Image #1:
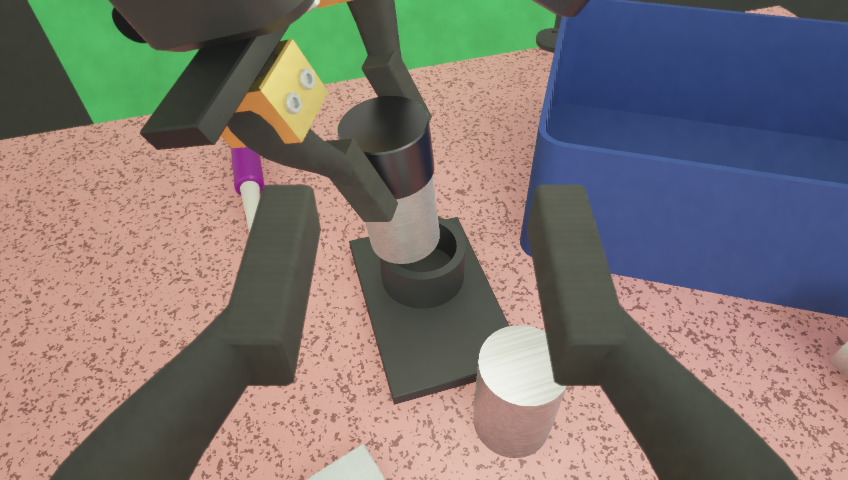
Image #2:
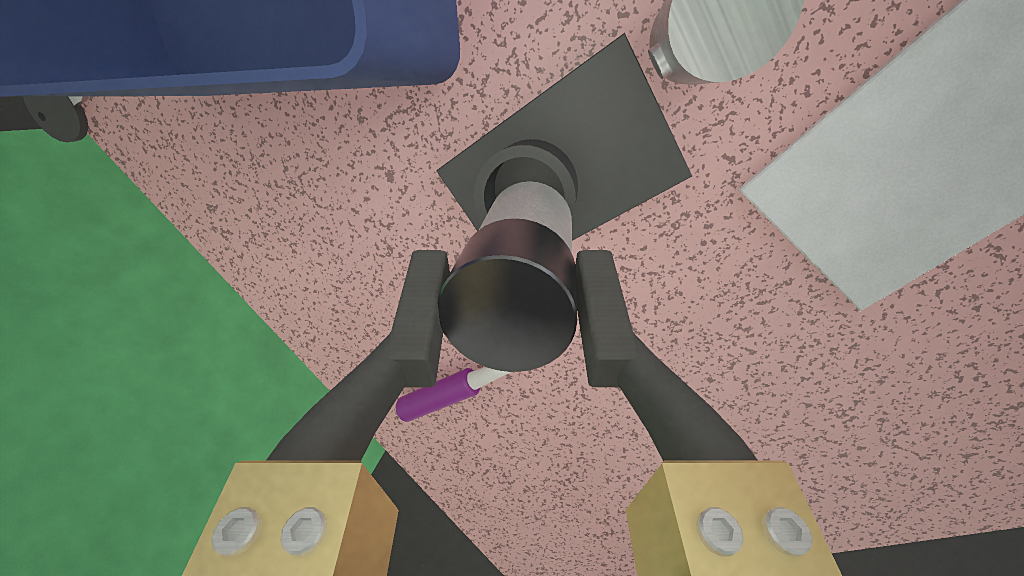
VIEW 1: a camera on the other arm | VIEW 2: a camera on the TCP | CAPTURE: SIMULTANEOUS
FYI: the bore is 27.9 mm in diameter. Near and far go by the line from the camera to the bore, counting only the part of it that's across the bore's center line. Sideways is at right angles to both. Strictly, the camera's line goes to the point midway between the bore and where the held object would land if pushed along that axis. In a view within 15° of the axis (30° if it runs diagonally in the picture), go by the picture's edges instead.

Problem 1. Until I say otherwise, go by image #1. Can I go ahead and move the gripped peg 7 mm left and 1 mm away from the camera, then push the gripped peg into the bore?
Not yet. That move goes the wrong way. Swing the gripped peg's rear end 5° right, pivoting on its leading end. Move the gripped peg 7 mm right and 1 mm away from the camera. Then guide it straight in.
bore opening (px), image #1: (422, 245)
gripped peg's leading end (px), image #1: (405, 236)
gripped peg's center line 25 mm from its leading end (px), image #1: (396, 191)
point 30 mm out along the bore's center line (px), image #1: (420, 190)
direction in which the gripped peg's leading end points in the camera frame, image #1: [0.10, 0.64, 0.76]
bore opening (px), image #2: (523, 199)
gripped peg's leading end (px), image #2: (530, 222)
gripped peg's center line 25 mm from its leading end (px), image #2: (521, 255)
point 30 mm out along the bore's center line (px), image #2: (505, 226)
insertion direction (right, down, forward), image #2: [0.19, -0.44, 0.88]
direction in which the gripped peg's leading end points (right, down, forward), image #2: [0.13, -0.51, 0.85]
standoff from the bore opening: 7 mm
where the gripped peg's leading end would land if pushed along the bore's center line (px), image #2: (533, 216)
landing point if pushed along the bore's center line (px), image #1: (405, 248)
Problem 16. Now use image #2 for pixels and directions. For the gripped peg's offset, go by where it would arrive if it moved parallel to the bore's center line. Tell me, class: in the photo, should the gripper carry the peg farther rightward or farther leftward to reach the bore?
It should carry it farther leftward.
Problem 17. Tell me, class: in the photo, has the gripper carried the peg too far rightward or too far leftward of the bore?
It has carried it too far rightward.
